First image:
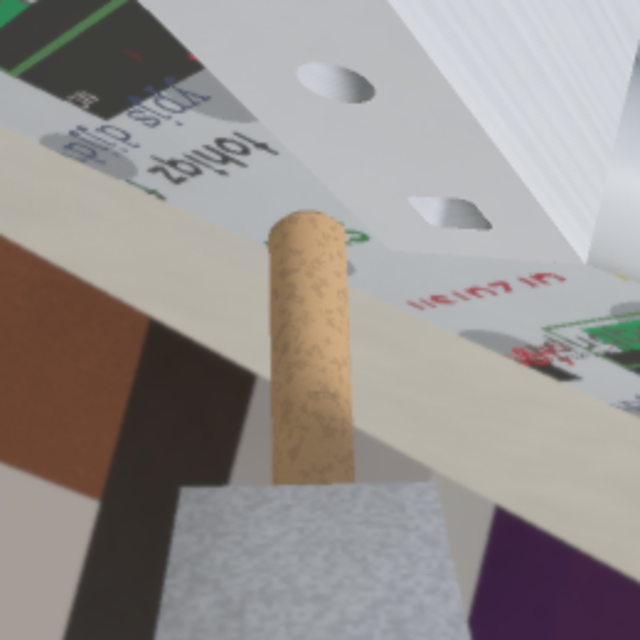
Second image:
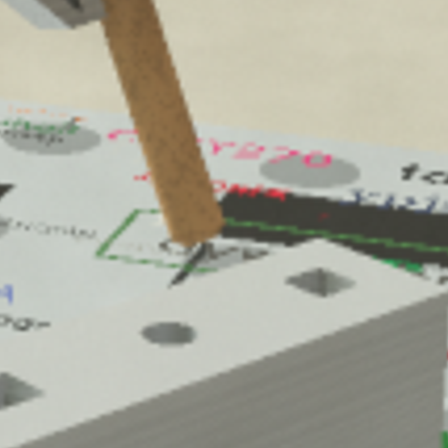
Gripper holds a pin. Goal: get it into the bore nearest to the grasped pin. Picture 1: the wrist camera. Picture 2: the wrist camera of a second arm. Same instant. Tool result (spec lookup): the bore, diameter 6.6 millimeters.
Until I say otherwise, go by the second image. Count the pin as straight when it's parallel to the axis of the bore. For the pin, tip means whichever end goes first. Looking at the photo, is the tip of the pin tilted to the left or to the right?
To the right.

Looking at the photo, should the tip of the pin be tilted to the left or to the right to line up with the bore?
To the left.

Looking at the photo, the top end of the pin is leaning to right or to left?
left

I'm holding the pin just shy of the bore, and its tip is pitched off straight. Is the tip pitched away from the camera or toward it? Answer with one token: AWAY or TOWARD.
TOWARD

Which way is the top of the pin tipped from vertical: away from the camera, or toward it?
away

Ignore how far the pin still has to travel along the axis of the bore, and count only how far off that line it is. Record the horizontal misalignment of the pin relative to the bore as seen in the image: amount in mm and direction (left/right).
3 mm right

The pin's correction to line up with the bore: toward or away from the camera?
Toward

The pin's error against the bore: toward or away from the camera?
Away
